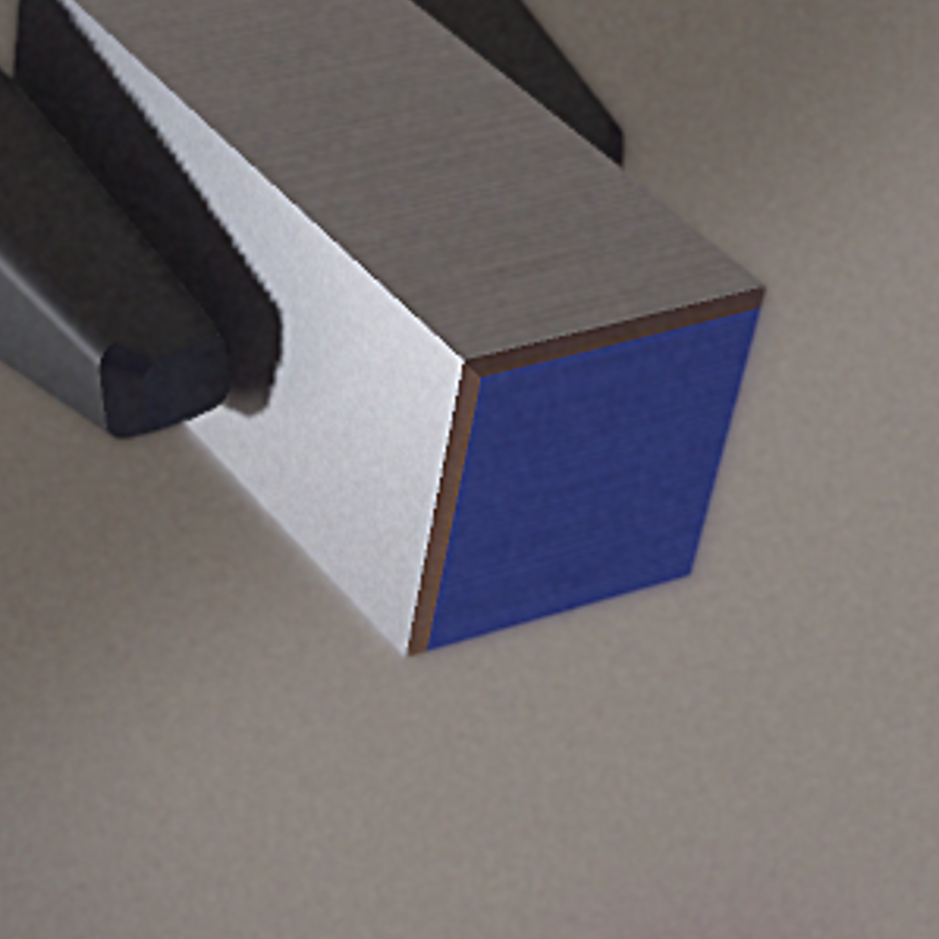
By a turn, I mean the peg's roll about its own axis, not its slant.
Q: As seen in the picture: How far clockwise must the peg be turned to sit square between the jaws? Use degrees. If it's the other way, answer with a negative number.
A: -13
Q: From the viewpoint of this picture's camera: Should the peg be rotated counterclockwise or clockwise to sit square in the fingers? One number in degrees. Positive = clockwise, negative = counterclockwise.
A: -13
